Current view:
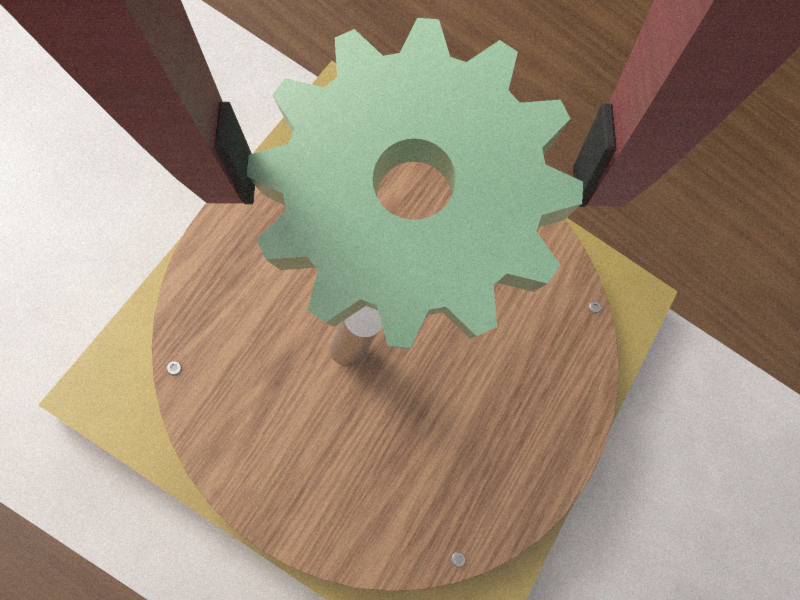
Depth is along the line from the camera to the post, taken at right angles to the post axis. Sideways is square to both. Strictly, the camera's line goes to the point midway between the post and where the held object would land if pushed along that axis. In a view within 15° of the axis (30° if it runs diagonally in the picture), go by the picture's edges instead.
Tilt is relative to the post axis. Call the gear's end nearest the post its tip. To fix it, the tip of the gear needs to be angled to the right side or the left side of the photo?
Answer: It needs to be angled to the left side.
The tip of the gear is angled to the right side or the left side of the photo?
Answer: It is angled to the right side.
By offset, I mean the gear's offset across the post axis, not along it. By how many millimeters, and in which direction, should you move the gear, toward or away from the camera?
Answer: 2.5 mm away from the camera
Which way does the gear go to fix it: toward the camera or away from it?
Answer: Away from the camera, 2.5 mm.
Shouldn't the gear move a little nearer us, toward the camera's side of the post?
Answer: No
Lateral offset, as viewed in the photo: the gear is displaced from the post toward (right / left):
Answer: Left
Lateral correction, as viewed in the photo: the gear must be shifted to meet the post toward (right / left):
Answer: Right
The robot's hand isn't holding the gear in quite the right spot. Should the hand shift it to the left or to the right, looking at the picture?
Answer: It should shift it to the right.
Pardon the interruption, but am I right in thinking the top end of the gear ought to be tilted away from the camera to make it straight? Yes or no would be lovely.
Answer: Yes
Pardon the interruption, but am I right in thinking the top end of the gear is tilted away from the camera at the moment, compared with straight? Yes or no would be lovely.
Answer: No
